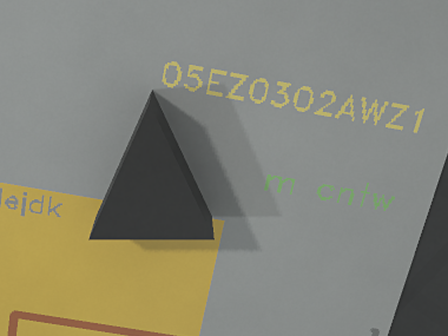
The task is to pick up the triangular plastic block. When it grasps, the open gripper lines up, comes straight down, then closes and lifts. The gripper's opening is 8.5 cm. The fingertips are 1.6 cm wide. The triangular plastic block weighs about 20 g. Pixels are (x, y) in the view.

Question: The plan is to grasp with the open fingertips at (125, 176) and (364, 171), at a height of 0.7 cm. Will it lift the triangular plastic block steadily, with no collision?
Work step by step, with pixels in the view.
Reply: Way in: a finger hits the triangular plastic block at (120, 213).
Answer: No
